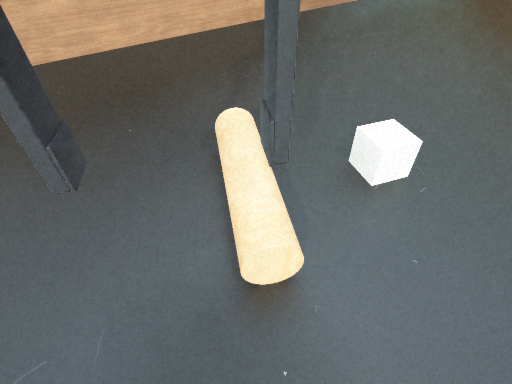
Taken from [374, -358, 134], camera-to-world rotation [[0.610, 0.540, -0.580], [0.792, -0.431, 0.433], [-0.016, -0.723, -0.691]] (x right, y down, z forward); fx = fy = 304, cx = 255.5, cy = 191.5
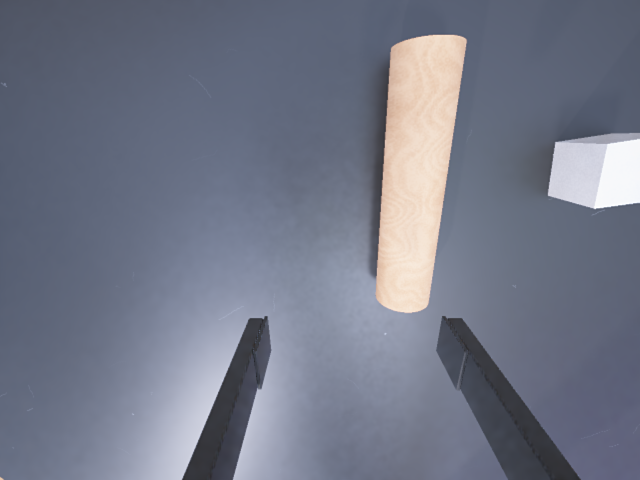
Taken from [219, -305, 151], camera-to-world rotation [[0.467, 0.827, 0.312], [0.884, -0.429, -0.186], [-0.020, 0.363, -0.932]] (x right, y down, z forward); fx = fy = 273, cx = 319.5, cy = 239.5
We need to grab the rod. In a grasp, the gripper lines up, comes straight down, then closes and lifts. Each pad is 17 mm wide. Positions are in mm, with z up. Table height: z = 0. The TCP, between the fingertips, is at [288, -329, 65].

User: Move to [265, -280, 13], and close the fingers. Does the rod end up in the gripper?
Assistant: Yes.
